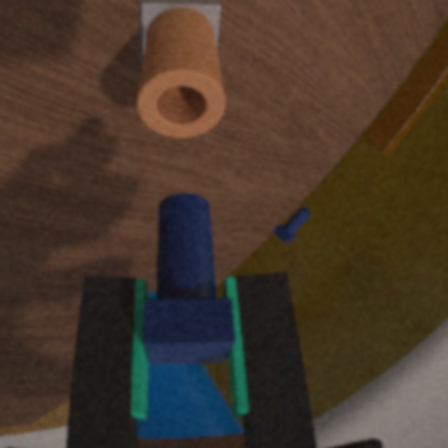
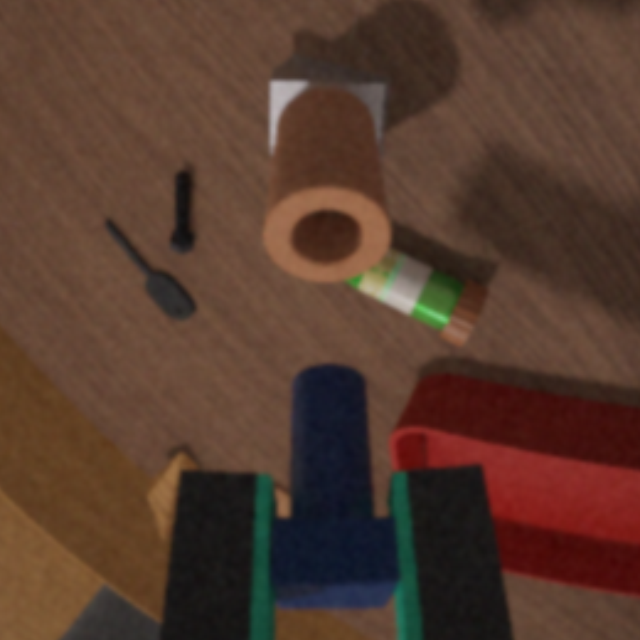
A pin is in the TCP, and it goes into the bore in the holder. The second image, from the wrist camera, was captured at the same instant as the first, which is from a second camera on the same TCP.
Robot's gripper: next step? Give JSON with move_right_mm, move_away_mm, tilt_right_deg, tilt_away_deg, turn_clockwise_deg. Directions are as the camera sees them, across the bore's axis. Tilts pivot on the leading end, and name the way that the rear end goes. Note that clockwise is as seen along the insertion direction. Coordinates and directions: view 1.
{"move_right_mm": -0.2, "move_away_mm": -0.7, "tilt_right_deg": 0, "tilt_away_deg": 0, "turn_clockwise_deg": 0}
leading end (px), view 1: [184, 208]
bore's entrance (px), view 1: [181, 107]
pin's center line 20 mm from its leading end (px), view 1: [186, 284]
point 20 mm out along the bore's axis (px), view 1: [182, 155]
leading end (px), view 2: [329, 384]
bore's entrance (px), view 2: [327, 238]
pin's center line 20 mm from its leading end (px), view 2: [331, 495]
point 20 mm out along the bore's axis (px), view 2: [329, 311]
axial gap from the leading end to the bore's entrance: 37 mm
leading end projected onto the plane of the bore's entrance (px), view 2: [326, 236]
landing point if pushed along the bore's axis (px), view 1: [182, 108]

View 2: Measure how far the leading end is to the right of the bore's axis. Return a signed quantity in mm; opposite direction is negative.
0
